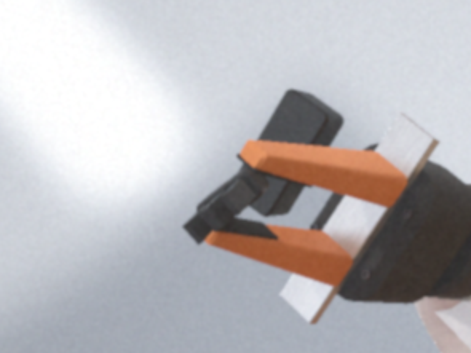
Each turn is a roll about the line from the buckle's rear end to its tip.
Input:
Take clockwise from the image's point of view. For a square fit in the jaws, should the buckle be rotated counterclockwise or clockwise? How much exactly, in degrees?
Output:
Counterclockwise, 19°

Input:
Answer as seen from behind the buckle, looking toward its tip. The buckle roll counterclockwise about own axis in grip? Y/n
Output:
Yes
